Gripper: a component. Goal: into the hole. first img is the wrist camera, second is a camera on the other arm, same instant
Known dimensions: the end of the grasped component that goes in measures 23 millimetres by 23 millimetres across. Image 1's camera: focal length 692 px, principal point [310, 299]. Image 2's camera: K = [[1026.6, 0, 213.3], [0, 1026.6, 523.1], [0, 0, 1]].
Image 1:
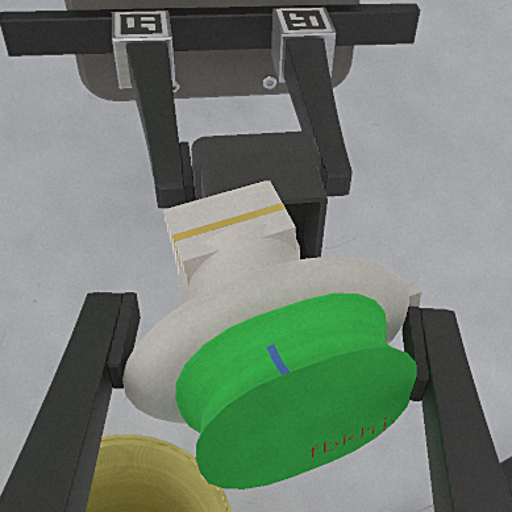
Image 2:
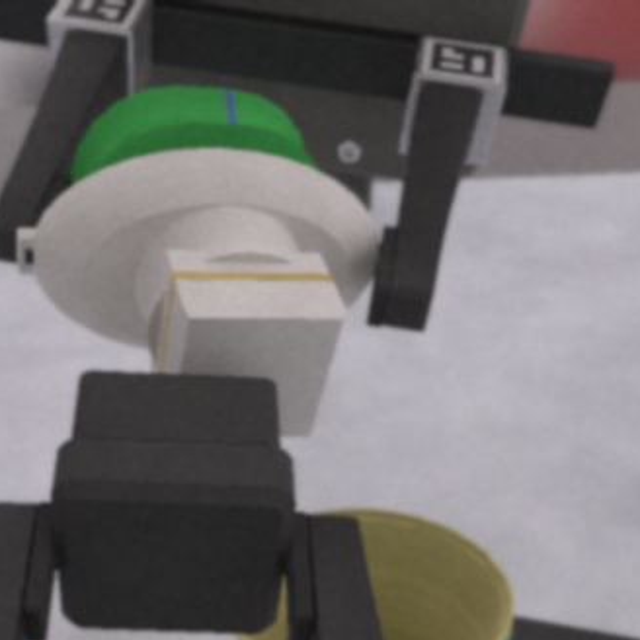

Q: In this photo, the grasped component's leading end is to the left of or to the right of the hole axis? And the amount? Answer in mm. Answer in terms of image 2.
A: right, 11 mm

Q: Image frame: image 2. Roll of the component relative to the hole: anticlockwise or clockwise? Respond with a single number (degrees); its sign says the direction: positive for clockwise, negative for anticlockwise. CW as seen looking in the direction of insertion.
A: -5.6

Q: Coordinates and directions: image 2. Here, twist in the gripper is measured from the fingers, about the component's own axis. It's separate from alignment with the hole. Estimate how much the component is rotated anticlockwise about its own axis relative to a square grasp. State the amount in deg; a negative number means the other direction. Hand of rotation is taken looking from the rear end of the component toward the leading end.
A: 5.0

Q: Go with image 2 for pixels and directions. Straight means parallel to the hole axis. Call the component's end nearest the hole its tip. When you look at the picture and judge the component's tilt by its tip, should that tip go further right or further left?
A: The tip should go further left.

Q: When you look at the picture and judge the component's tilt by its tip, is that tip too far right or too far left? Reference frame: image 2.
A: The tip is too far right.

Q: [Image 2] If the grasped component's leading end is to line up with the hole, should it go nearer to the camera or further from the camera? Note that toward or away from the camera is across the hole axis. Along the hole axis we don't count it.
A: further
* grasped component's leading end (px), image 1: [222, 231]
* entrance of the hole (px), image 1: [266, 244]
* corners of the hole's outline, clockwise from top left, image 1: [214, 209], [320, 201], [312, 274], [217, 283]
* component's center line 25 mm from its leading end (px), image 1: [261, 316]
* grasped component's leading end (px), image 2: [254, 381]
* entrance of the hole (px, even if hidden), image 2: [176, 443]
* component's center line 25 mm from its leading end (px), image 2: [218, 281]
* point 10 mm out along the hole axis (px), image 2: [177, 398]
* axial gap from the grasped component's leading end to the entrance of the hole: 4 mm
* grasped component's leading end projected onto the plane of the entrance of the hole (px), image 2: [254, 400]
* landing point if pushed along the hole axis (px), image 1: [220, 218]
